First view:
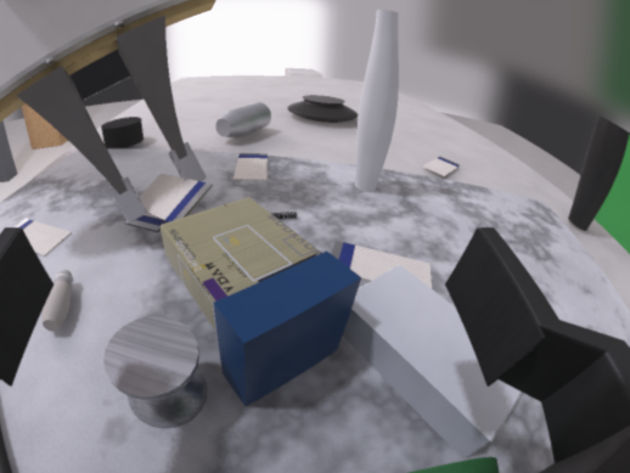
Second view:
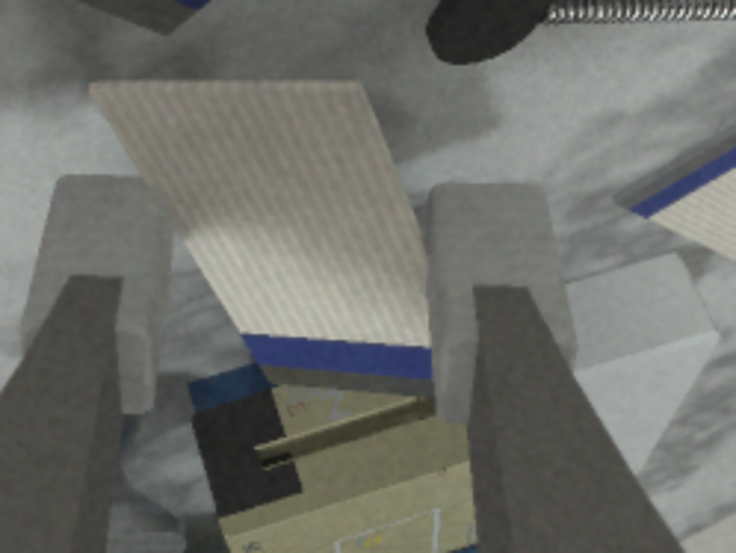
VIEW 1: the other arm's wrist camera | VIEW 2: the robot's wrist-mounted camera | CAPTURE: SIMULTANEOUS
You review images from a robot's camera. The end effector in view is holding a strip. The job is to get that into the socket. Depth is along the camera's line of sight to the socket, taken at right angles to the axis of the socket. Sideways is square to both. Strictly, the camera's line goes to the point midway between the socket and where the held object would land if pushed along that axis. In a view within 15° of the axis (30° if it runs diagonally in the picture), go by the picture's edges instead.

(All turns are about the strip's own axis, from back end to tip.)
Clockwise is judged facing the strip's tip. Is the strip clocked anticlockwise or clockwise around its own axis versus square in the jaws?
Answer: anticlockwise
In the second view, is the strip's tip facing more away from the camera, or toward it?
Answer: away
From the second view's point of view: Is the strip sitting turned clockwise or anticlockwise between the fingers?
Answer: clockwise
